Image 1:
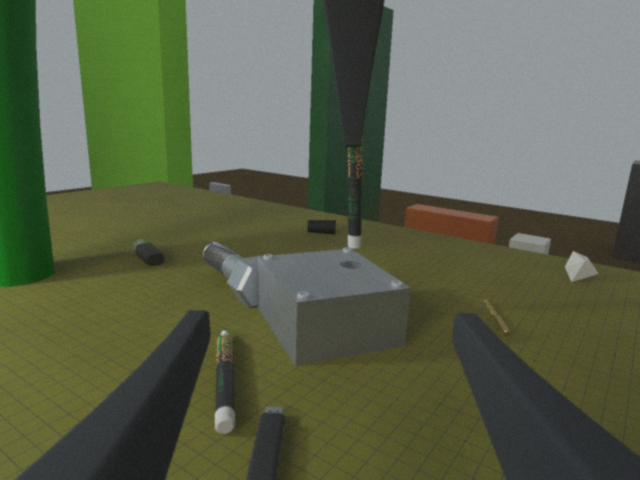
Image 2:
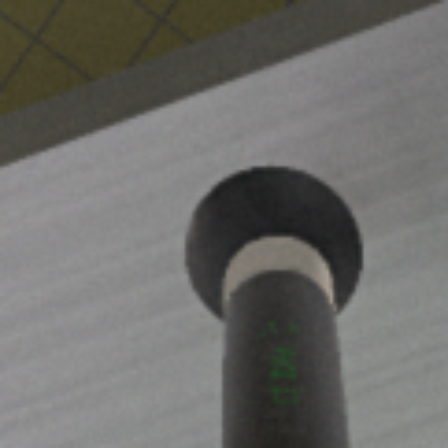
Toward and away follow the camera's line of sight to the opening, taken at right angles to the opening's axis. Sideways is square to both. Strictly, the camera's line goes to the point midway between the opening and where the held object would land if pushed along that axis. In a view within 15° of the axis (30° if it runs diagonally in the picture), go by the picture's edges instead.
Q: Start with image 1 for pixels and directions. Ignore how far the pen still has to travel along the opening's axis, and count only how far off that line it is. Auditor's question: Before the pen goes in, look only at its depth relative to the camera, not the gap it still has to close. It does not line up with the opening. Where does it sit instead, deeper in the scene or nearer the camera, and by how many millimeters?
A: Nearer the camera, 1.7 mm
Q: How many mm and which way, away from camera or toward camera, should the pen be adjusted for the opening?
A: 1.7 mm away from the camera.
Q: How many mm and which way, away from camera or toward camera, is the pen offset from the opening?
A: 1.7 mm toward the camera.
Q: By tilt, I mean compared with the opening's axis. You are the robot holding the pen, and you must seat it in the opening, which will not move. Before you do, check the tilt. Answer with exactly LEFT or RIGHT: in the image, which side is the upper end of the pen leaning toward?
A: LEFT
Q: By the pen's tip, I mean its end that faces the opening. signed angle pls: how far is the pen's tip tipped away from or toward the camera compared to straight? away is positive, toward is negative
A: +8°
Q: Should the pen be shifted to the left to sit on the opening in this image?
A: Yes
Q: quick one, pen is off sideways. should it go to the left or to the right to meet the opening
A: to the left
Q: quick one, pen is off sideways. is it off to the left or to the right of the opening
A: to the right
